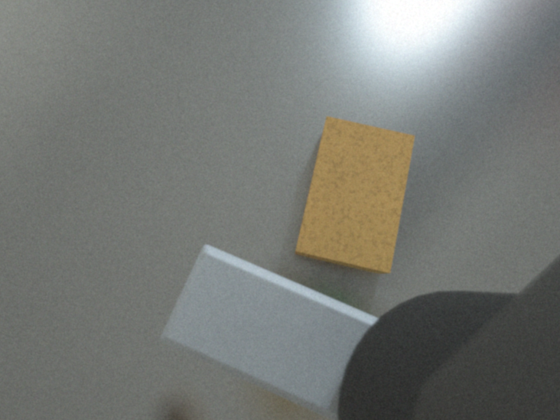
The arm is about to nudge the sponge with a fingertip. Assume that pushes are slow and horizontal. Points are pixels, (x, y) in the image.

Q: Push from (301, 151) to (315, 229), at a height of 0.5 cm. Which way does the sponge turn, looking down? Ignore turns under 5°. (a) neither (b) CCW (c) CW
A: b

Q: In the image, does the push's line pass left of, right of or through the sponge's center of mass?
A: Left of it
